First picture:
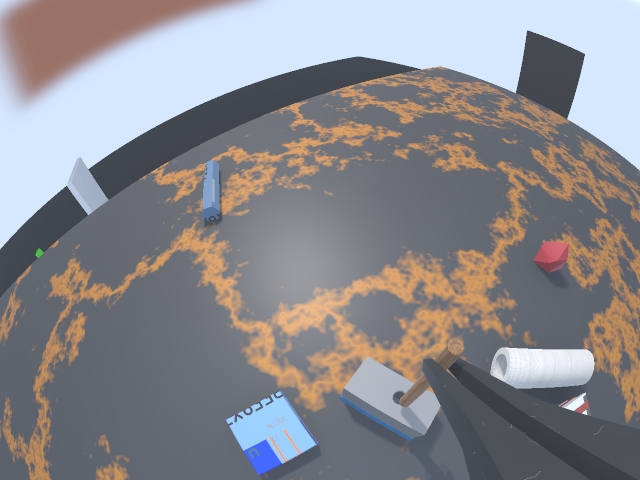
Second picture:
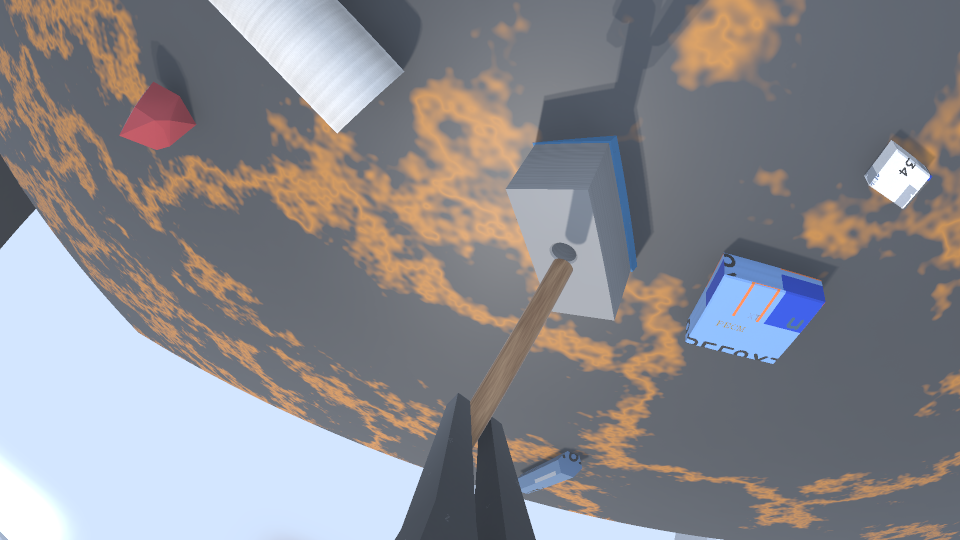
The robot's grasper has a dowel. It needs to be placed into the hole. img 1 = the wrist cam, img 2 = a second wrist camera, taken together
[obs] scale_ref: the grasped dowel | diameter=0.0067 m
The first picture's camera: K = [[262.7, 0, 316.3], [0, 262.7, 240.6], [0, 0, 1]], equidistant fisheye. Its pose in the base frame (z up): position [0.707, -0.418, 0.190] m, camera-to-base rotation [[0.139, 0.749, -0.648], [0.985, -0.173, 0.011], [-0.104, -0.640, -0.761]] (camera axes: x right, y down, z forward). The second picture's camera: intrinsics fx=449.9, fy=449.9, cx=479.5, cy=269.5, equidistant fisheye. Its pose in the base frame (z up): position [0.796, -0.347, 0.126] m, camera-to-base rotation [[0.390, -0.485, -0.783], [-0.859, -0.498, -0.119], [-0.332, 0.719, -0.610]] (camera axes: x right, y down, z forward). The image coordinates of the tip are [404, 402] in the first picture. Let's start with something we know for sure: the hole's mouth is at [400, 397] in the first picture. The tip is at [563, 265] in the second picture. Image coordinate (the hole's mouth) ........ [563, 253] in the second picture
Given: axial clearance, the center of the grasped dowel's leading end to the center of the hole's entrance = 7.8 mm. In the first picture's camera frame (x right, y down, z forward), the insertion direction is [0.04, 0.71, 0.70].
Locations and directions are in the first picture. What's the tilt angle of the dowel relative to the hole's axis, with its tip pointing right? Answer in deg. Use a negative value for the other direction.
-2

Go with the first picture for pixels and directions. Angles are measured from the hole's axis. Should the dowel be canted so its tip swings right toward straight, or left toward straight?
Right
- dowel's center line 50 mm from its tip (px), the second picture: [481, 408]

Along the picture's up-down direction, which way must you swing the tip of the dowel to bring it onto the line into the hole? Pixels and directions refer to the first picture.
Upward

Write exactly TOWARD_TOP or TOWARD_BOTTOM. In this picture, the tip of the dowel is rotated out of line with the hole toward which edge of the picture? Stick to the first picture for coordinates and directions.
TOWARD_BOTTOM
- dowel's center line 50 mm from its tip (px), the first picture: [437, 368]
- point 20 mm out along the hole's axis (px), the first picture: [409, 390]
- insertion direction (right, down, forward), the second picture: [0.43, -0.71, 0.55]

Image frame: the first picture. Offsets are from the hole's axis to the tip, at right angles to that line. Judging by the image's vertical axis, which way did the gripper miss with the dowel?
Down

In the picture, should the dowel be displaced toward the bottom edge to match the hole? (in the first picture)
No
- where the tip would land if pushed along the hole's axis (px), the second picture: [571, 247]
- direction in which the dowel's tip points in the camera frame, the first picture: [0.00, 0.77, 0.64]
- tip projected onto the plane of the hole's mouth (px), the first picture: [401, 404]
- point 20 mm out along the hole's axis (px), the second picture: [541, 300]
